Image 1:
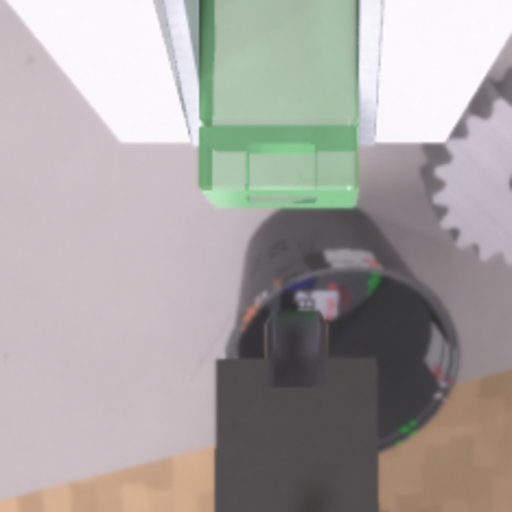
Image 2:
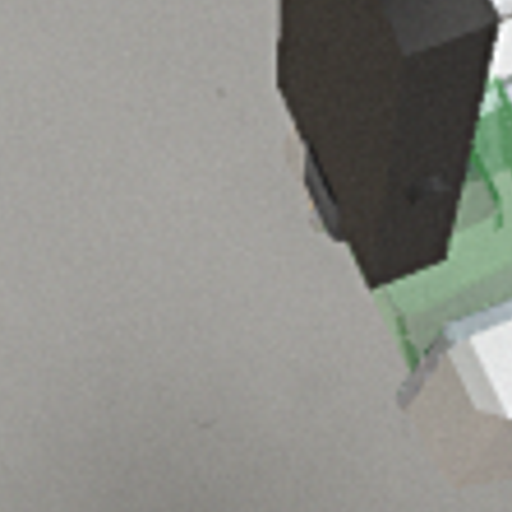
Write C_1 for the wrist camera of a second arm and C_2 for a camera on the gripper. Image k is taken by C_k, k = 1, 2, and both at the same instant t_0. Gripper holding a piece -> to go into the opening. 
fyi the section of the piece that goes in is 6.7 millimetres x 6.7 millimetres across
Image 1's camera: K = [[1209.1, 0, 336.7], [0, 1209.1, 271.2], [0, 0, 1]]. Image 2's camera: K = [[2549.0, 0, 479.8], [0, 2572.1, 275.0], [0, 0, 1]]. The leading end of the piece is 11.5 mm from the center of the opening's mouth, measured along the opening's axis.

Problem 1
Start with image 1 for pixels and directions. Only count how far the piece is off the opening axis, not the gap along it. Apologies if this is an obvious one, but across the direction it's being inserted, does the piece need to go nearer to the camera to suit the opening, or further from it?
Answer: nearer

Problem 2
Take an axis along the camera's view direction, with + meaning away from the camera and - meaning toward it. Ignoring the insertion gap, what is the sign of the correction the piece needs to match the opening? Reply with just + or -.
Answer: -

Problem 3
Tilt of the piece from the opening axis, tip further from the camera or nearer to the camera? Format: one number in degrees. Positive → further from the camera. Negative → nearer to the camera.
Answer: 8

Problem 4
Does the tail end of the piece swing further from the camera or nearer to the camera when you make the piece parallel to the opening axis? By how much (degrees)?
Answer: Further, 8°

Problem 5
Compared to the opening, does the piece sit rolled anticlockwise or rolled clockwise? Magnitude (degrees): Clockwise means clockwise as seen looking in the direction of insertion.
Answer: Clockwise, 2°

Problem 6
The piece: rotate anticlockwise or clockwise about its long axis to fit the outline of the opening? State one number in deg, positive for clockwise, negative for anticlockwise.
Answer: -2
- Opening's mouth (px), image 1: (281, 199)
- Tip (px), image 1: (296, 313)
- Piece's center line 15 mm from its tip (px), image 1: (296, 454)
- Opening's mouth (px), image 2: (445, 189)
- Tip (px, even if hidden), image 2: (357, 198)
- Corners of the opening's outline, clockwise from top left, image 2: (385, 170), (466, 131), (506, 209), (424, 249)
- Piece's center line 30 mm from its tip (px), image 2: (379, 23)
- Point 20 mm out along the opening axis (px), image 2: (428, 101)
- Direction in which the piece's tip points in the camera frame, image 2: [-0.09, 0.33, 0.94]
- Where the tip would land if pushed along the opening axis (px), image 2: (370, 244)
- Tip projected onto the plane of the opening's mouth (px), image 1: (296, 207)
